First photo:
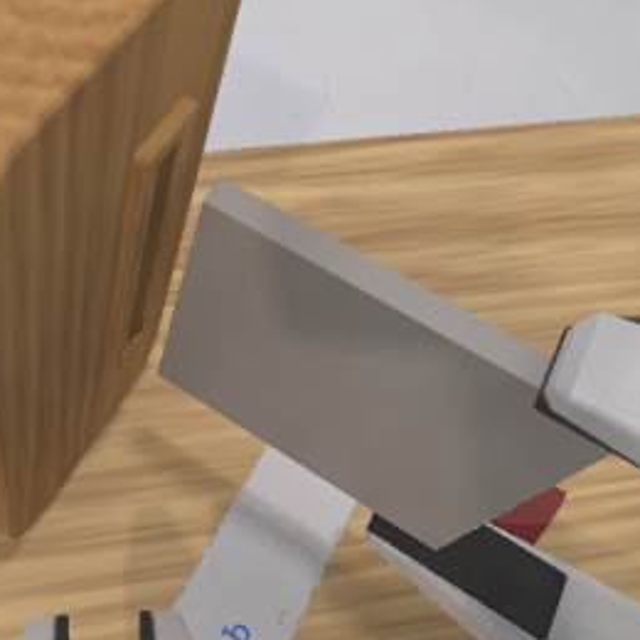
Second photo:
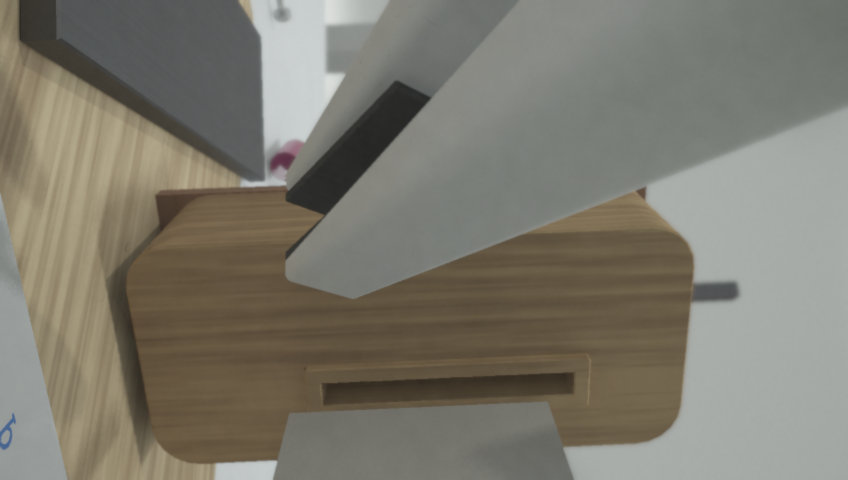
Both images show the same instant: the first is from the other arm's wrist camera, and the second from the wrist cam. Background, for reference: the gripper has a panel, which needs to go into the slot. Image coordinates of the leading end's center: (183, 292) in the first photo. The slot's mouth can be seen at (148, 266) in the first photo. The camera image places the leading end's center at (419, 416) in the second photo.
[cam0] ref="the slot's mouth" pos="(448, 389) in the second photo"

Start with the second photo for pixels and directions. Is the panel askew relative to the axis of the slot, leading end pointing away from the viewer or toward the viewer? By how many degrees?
Away, 0.4 deg
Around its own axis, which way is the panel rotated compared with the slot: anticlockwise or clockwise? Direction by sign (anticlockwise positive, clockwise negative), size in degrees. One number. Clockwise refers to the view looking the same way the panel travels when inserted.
-0.1
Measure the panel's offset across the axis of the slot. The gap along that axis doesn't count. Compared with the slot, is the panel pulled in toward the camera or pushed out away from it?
Pushed out
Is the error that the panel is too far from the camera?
Yes
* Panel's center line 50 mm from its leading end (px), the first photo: (449, 451)
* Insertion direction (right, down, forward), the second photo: [-0.03, -0.34, 0.94]
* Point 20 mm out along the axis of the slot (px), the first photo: (252, 327)
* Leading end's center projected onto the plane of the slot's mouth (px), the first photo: (153, 275)
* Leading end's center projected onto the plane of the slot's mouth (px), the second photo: (418, 402)
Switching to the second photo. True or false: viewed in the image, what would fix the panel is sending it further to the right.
True
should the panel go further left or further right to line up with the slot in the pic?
further right
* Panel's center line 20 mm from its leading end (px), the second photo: (421, 470)
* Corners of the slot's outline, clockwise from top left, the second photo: (321, 384), (574, 372), (573, 394), (323, 405)
